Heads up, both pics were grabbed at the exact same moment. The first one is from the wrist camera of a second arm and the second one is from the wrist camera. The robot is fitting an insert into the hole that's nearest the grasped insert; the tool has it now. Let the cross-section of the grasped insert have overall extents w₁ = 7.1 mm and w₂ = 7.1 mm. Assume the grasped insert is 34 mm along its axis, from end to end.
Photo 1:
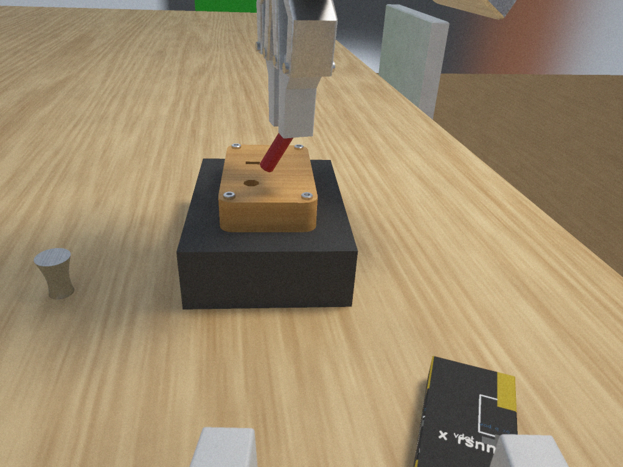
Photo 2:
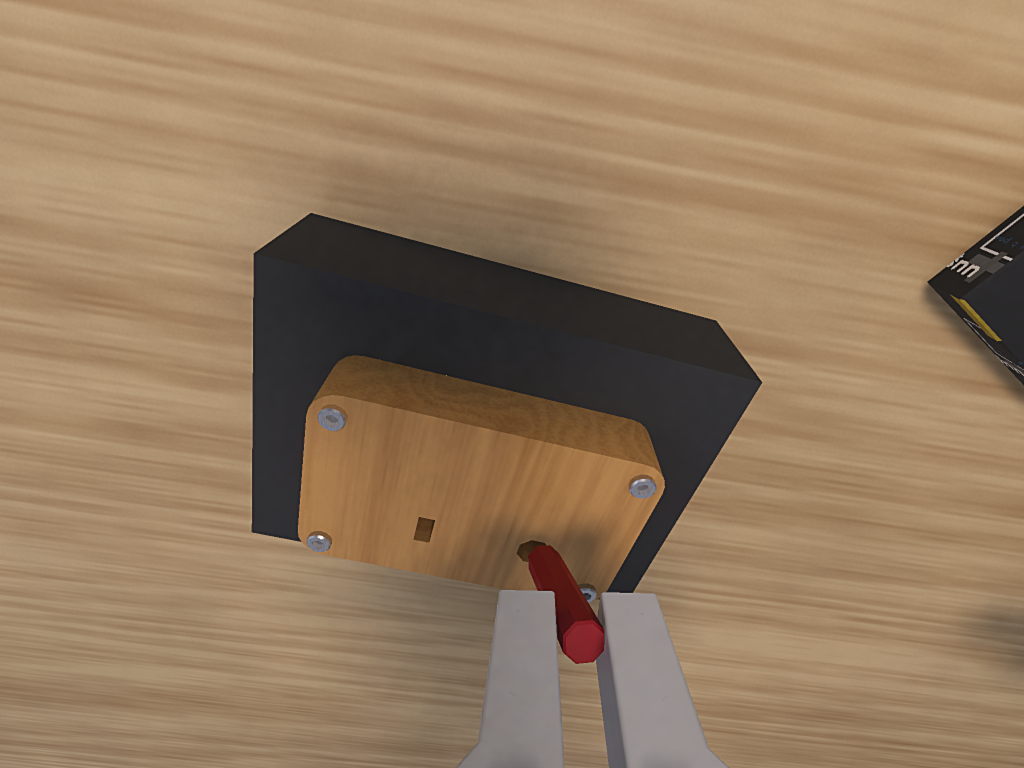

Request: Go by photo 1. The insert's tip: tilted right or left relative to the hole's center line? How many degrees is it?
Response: left, 29°
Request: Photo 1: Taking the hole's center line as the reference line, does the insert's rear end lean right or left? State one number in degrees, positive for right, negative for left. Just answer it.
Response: 29
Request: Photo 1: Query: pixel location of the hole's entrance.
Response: x=251, y=183
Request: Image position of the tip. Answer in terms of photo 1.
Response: x=265, y=168
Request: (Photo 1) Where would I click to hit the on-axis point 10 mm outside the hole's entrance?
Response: x=251, y=165
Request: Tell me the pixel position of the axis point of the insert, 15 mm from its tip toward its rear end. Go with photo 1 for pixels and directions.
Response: x=280, y=144
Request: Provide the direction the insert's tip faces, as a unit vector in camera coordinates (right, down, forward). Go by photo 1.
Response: [-0.53, 0.74, 0.42]
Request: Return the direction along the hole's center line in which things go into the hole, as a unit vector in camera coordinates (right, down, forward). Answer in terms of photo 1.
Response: [-0.05, 0.86, 0.51]
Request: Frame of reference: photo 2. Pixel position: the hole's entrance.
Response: x=533, y=552
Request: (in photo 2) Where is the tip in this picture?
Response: x=543, y=560
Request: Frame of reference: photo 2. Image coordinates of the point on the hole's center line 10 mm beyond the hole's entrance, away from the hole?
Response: x=534, y=587
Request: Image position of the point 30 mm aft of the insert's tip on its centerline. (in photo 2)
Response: x=579, y=631
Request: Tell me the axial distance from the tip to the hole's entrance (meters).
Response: 0.0084 m
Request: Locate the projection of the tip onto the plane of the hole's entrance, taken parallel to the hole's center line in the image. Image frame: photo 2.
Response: x=542, y=531
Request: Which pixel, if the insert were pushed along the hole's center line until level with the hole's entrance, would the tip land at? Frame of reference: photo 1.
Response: x=265, y=183
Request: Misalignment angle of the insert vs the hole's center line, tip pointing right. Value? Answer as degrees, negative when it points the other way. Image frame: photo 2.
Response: -10
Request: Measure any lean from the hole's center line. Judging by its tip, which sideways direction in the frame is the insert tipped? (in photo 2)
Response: Left
